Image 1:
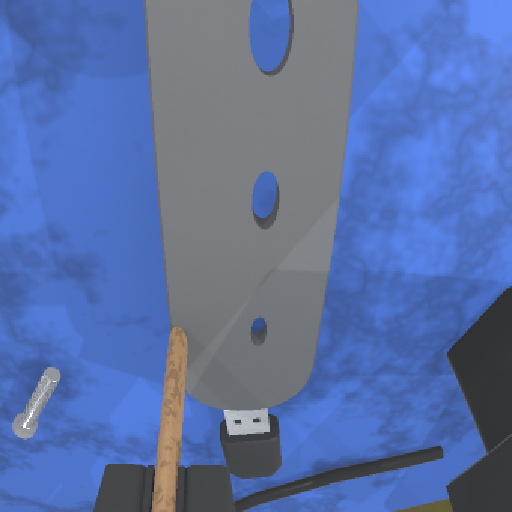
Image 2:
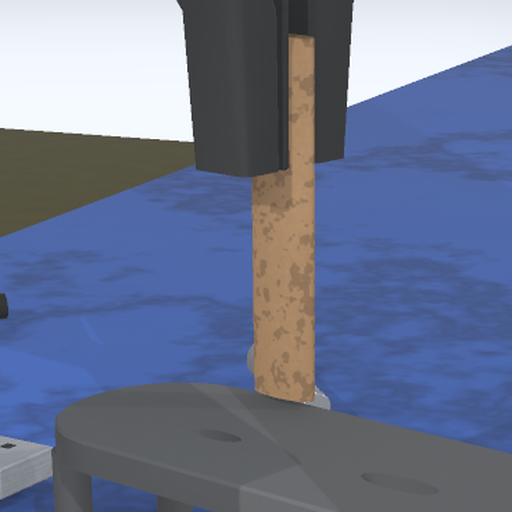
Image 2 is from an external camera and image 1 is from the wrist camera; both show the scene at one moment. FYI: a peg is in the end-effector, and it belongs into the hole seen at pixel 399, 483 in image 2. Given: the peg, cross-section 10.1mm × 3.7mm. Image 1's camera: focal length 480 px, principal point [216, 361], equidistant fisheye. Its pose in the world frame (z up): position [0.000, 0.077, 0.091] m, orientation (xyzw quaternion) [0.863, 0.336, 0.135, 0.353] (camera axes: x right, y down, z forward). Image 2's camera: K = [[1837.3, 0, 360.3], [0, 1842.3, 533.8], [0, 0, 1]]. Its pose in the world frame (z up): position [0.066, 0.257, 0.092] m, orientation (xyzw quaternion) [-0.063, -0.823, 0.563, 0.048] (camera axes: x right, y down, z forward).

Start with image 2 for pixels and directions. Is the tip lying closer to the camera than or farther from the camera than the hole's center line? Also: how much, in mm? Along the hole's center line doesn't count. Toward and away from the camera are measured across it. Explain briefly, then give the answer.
Image 2: tip at [284, 394], hole at [399, 483]
Image 1: tip at [178, 345], hole at [265, 201]
Let g be the gap along the axis, d the offset away from image 2's camera, and s the offset to the right in image 2
s ≈ -14.5 mm
In image 2 it looks 11.6 mm out along the axis: 0.94 g + 0.34 d + 0.01 s = 11.6
In image 1 it looks -22.4 mm across the axis (right is positive): -0.9 d - 0.44 s = -22.4
Solving: g = 0.9 mm, d = 32.0 mm
Final answer: 32.0 mm farther
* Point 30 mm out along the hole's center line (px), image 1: [286, 314]
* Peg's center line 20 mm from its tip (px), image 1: [171, 423]
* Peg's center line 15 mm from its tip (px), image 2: [283, 284]
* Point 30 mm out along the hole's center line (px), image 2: [403, 230]
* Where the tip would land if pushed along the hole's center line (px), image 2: [284, 402]
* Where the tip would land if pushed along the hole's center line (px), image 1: [178, 341]
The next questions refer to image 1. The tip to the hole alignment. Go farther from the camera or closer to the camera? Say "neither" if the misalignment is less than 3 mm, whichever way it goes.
Closer
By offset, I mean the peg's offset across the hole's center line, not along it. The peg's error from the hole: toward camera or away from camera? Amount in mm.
Away from camera, 31.5 mm.
